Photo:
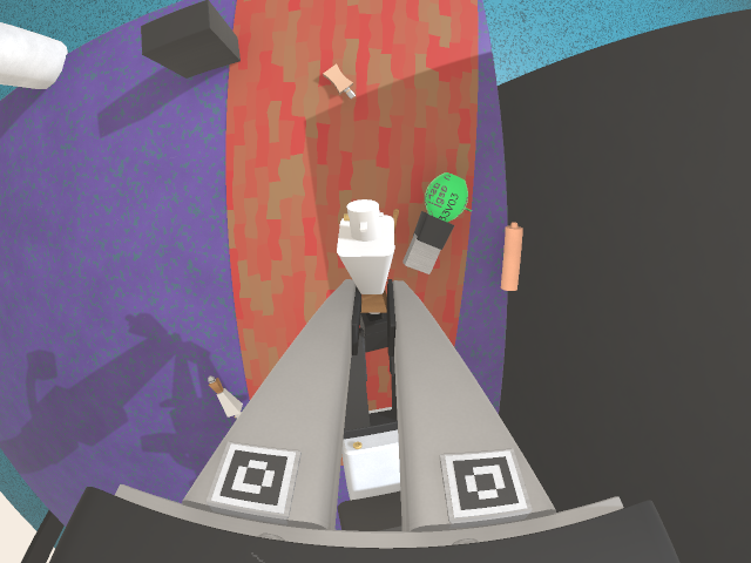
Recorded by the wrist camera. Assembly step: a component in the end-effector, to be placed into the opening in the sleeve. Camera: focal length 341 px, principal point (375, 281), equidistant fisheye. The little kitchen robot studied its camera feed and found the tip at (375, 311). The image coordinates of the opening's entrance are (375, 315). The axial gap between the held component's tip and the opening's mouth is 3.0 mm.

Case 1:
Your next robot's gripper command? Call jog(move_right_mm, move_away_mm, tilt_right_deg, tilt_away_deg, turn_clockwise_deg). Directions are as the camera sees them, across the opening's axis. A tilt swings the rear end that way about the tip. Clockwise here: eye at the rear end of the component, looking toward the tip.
jog(0.0, 0.0, 4, 1, -17)
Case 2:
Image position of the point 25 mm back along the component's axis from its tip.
(371, 280)
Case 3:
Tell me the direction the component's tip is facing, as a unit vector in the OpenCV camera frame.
[0.06, 0.58, 0.81]
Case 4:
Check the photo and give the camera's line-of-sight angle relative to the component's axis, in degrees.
31
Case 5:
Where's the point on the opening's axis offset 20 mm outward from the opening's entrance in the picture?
(375, 291)
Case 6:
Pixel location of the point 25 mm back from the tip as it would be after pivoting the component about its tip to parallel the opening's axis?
(376, 280)
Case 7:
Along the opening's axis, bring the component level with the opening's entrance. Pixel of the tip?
(375, 315)
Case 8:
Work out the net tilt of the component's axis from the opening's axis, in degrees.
4
